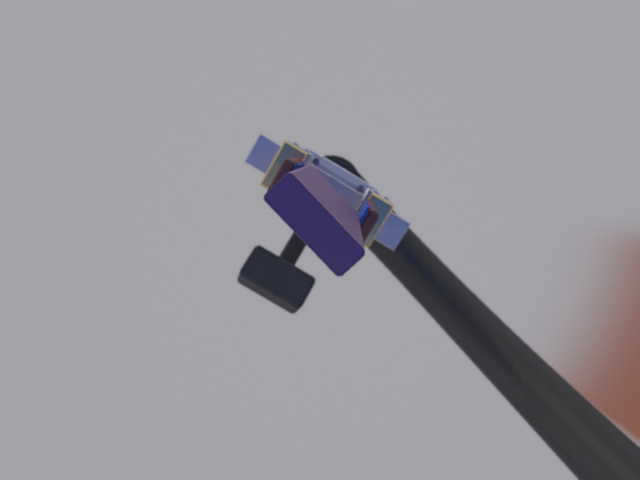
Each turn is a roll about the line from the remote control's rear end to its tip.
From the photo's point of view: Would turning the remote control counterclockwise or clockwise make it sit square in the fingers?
counterclockwise

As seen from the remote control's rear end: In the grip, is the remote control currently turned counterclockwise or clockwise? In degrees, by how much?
16° counterclockwise

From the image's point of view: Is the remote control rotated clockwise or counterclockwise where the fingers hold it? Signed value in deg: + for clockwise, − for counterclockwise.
16
